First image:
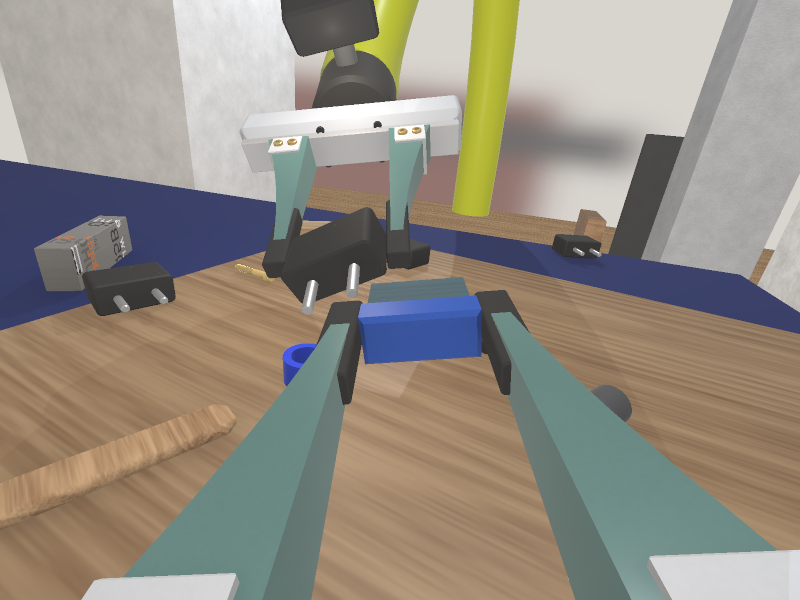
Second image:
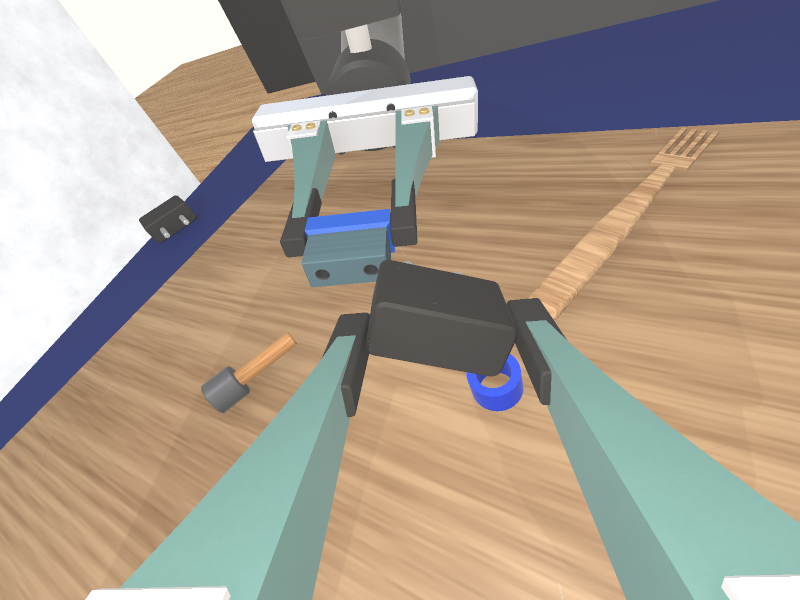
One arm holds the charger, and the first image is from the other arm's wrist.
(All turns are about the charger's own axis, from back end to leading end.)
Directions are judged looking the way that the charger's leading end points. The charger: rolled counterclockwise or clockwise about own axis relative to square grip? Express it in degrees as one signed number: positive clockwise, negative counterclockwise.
19
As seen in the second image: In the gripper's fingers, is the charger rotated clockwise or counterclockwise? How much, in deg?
19° clockwise
